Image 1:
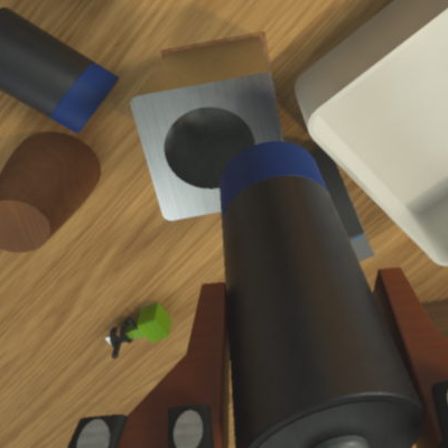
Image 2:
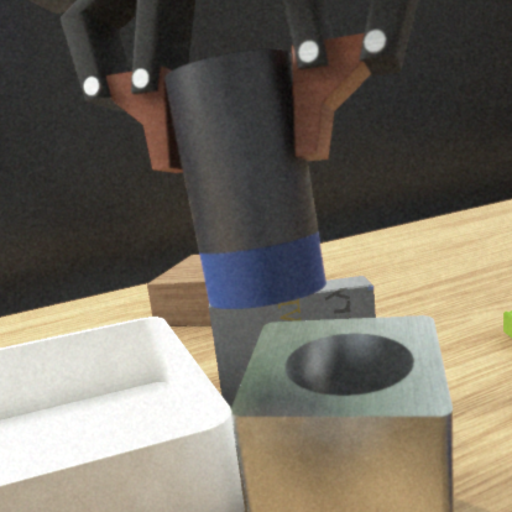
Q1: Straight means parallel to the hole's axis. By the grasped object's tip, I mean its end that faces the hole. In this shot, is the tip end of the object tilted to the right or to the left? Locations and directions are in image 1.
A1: It's tilted to the left.

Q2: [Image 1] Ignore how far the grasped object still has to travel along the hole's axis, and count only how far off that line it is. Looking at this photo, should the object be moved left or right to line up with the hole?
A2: It should be moved left.

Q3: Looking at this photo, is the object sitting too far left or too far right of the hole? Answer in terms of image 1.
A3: It's sitting too far right.

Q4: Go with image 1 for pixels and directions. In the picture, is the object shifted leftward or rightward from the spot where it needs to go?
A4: It's shifted rightward.

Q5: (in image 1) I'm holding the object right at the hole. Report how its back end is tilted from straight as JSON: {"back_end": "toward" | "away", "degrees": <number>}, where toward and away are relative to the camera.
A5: {"back_end": "away", "degrees": 8.3}
